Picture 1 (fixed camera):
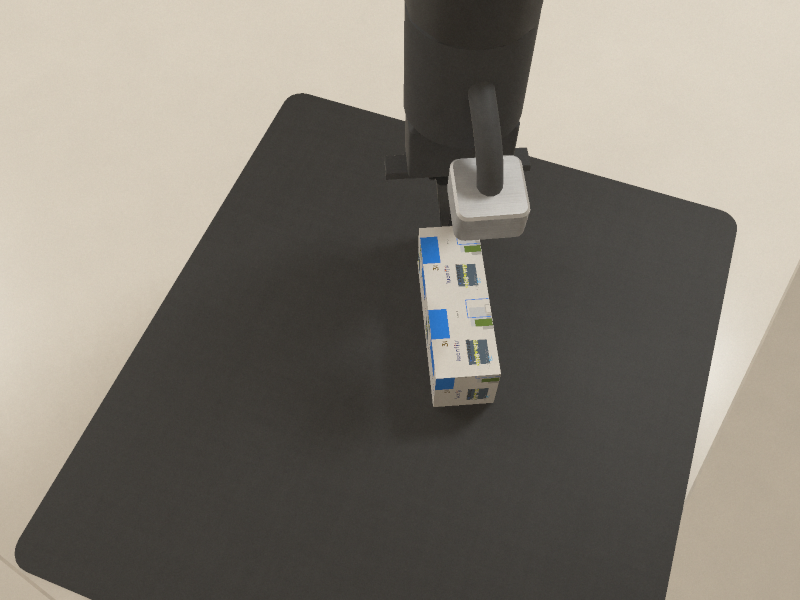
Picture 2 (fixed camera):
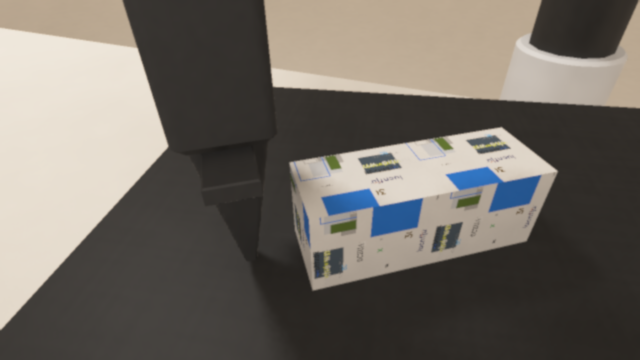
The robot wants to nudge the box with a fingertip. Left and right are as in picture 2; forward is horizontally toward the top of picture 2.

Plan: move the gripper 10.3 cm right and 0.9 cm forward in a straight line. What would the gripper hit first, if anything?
The box
